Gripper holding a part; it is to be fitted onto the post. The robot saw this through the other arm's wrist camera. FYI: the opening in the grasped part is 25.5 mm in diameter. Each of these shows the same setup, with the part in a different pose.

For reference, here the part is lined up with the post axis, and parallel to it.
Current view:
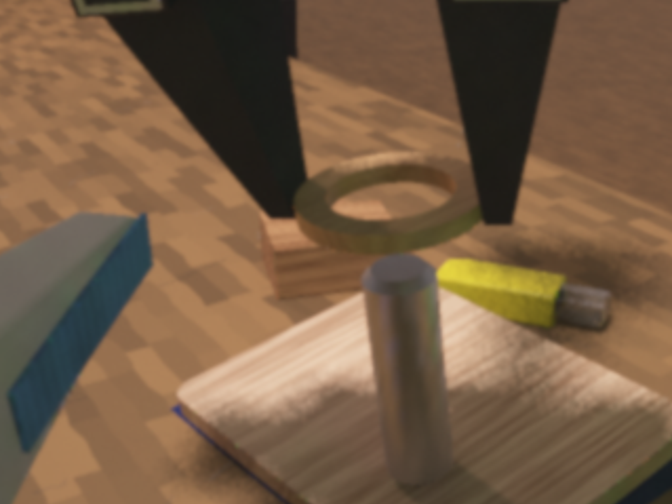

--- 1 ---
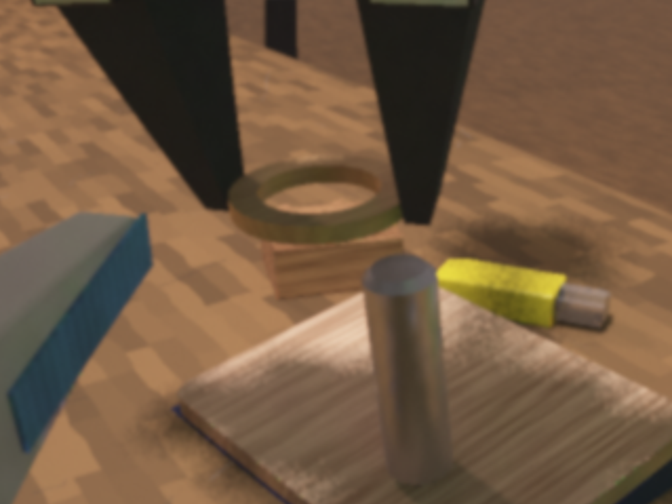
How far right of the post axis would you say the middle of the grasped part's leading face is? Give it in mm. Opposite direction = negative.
-14.3
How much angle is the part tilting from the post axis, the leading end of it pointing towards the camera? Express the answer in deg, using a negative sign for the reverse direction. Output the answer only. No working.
1
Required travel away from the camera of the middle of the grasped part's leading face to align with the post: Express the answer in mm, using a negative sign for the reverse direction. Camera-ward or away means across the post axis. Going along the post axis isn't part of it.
-12.7
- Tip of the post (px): [398, 267]
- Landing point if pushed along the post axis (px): [326, 247]

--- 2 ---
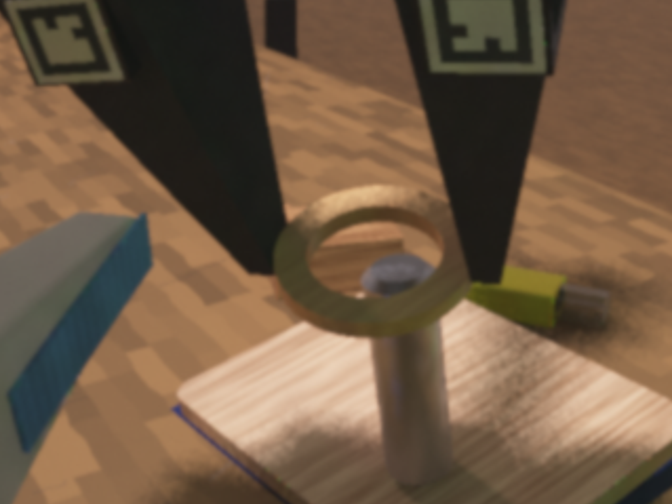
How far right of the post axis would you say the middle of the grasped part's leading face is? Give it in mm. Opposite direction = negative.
-4.2
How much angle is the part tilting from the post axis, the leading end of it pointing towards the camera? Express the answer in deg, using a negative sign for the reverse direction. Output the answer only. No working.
-14
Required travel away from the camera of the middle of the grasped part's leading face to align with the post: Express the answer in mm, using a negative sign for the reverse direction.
12.1
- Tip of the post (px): [398, 267]
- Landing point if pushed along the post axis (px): [380, 300]

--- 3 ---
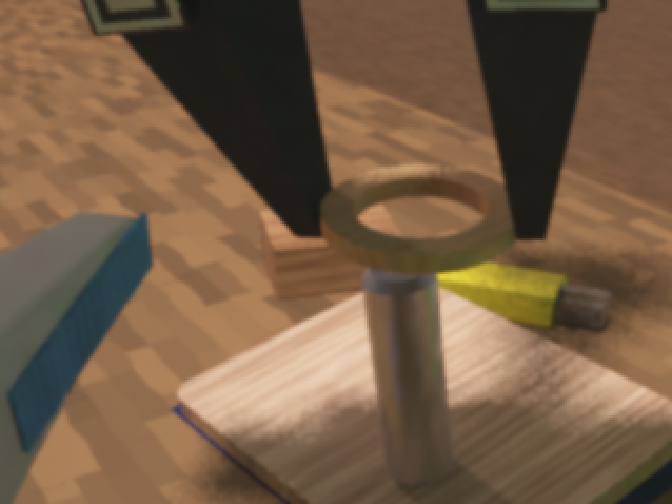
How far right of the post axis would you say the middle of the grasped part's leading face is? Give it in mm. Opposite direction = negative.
5.2
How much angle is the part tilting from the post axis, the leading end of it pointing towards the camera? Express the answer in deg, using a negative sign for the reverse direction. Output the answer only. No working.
-1
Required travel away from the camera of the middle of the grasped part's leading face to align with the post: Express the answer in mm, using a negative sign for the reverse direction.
6.5
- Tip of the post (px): [398, 267]
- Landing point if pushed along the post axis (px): [425, 280]

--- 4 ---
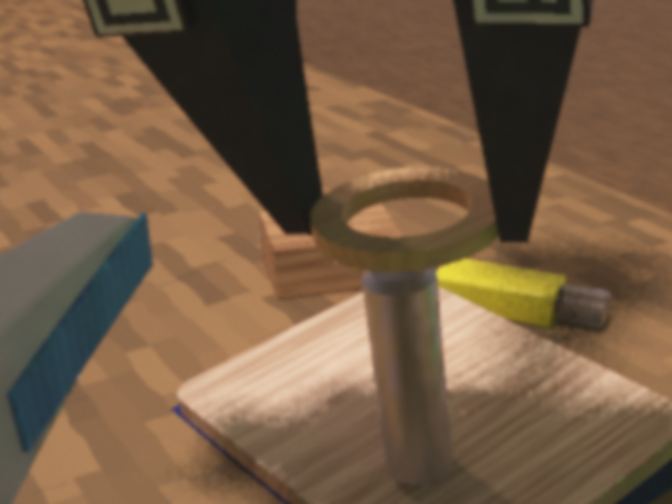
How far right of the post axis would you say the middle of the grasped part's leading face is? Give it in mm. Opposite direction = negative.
2.8
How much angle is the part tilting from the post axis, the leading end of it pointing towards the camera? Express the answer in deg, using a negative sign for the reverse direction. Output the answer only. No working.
0
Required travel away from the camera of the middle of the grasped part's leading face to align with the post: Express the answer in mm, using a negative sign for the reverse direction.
0.8
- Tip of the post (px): [398, 267]
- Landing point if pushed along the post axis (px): [412, 268]
